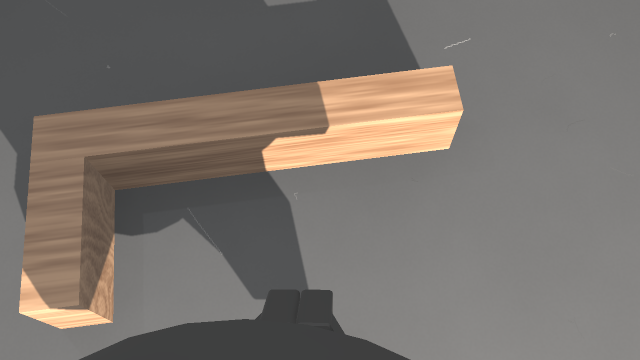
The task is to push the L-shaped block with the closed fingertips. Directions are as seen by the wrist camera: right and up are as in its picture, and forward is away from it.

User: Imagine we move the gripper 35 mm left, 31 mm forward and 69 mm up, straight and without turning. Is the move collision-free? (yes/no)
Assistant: no
